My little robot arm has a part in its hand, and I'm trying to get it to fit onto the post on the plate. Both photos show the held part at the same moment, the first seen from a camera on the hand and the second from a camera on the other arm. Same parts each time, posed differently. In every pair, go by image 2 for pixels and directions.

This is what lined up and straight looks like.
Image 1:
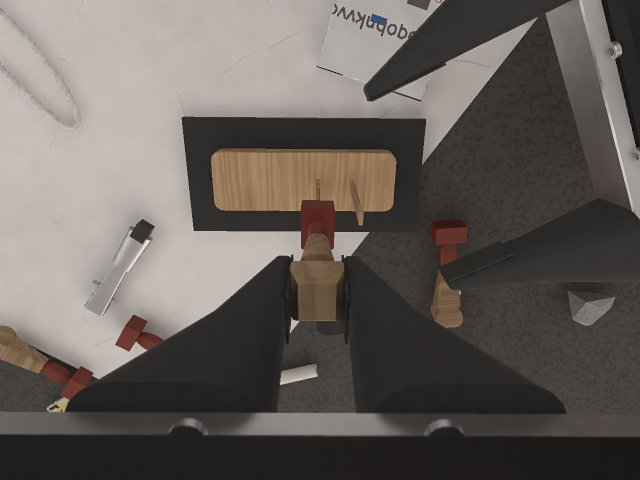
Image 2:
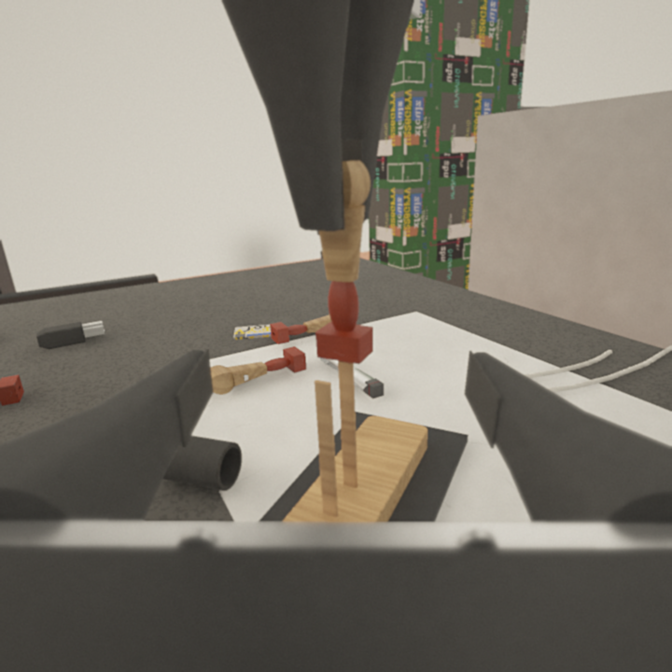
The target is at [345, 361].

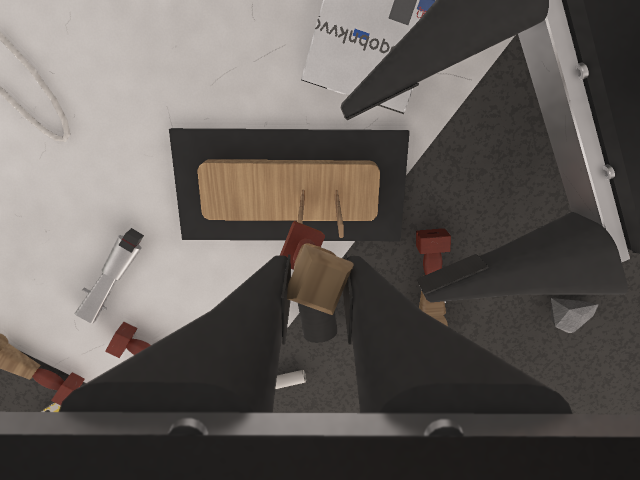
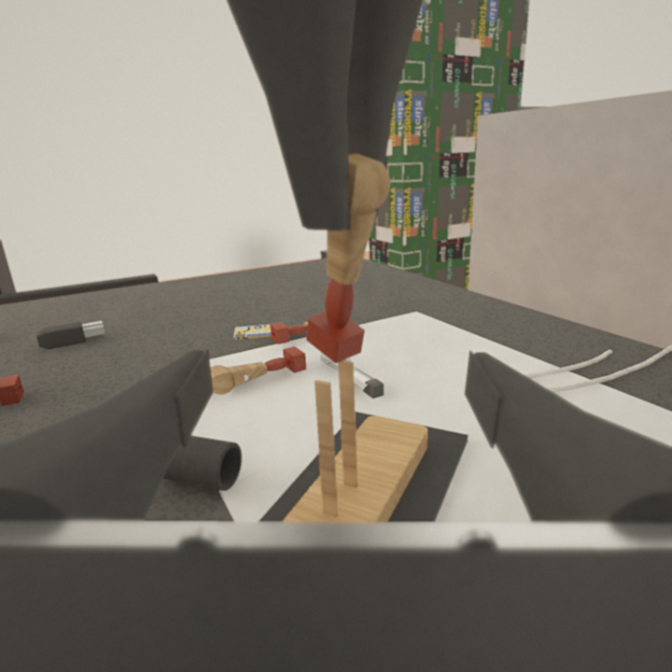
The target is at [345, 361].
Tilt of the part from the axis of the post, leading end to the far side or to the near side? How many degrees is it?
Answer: far side, 13°
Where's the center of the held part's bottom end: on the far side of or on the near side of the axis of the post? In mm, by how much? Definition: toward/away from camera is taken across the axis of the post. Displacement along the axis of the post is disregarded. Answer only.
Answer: far side, 1.2 mm
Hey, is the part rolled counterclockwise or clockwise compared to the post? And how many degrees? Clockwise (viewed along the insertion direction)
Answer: clockwise, 23°
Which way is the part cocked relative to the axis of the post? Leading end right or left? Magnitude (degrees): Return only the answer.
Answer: left, 8°
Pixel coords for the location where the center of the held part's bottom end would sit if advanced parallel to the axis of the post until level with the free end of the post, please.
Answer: [334, 360]
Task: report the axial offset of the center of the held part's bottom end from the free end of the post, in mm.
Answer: 5.3 mm

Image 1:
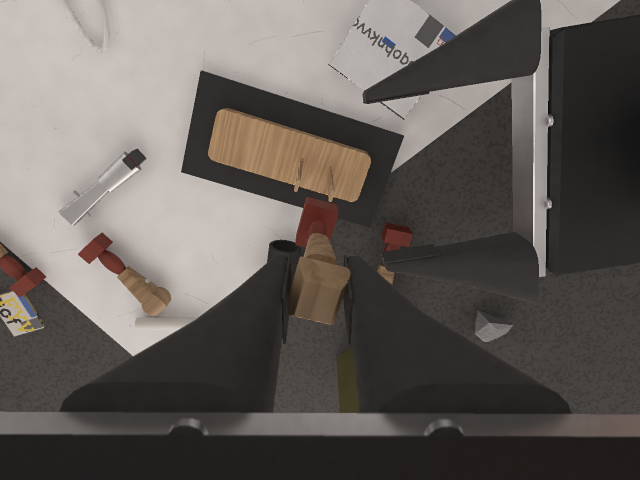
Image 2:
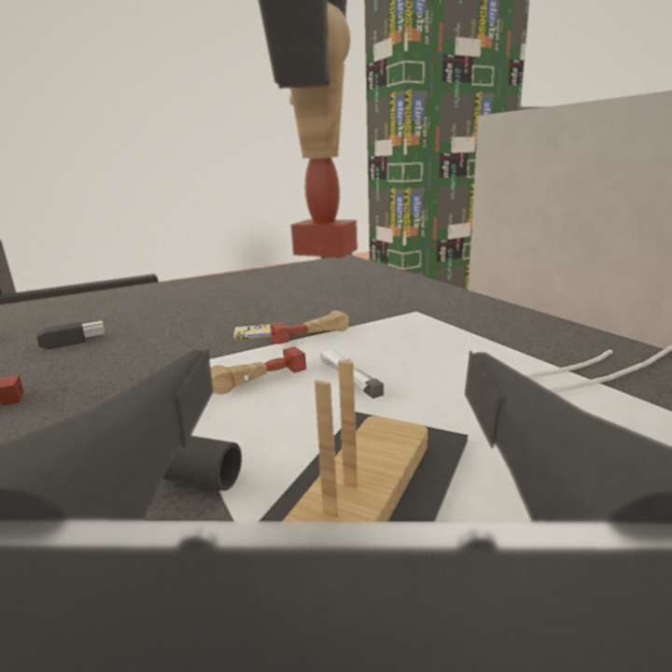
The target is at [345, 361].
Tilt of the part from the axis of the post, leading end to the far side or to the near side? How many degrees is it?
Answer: far side, 1°
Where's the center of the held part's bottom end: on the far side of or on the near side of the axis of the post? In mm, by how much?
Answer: near side, 8.5 mm
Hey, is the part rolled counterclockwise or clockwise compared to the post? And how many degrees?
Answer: counterclockwise, 2°
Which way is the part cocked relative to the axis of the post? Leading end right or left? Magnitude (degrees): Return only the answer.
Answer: 0°
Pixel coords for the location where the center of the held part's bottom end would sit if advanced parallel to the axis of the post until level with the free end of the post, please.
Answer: [331, 372]
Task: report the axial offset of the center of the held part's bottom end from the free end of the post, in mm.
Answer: 39.7 mm
